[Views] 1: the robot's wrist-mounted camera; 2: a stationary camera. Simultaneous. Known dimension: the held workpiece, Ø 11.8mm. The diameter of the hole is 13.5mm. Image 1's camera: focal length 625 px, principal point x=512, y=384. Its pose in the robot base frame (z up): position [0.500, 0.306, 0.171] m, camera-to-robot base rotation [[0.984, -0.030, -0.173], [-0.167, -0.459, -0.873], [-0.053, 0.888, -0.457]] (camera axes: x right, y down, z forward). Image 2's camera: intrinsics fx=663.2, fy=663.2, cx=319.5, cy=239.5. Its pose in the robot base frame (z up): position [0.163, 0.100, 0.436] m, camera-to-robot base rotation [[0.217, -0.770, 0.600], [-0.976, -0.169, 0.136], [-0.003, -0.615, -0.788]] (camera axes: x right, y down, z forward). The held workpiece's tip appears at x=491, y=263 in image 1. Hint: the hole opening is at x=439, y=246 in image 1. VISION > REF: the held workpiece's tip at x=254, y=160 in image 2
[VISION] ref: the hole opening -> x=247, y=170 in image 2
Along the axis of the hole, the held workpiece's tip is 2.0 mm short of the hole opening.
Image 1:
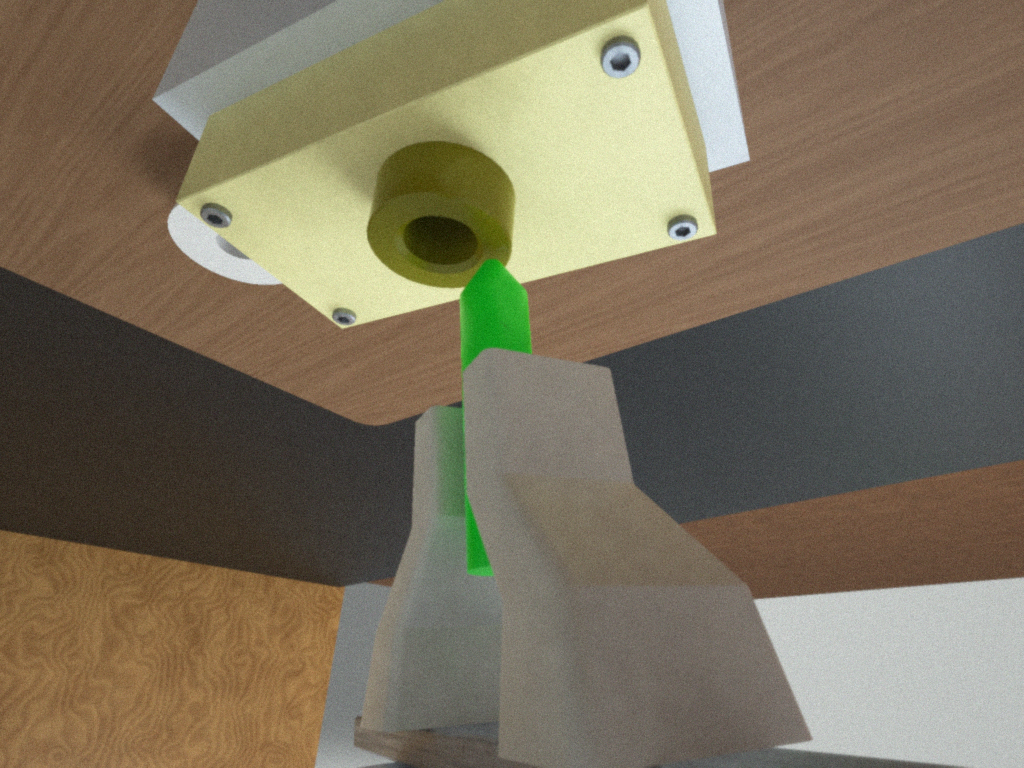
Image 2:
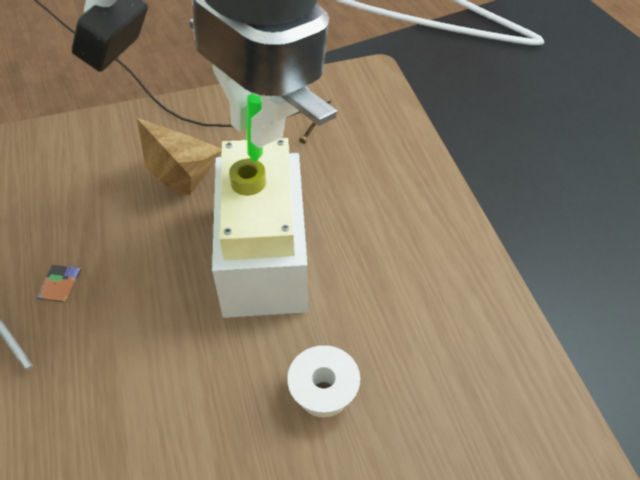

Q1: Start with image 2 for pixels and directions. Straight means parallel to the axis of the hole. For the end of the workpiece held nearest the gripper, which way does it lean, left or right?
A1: right
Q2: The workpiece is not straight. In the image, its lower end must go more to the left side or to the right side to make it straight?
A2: right
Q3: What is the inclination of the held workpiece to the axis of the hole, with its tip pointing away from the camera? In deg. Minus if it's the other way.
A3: -3.9
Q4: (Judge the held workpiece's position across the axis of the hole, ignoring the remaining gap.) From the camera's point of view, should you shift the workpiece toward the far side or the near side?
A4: The near side
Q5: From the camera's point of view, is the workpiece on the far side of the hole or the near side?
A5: The far side
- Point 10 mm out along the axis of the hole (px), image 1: x=433, y=292
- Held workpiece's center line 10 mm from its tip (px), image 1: x=494, y=312
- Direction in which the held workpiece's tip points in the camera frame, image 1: [-0.06, -0.91, 0.41]
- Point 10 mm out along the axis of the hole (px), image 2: x=245, y=160
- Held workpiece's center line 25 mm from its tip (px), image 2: x=255, y=132
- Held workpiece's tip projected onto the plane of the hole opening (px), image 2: x=255, y=162
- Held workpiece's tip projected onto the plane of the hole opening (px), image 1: x=492, y=254
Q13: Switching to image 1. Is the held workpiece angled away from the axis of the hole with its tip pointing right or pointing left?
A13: Left
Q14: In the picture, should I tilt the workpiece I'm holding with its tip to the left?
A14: No
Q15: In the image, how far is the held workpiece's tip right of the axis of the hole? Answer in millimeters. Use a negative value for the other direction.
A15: 9.6
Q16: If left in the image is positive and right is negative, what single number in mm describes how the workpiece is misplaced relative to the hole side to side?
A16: -9.6 mm
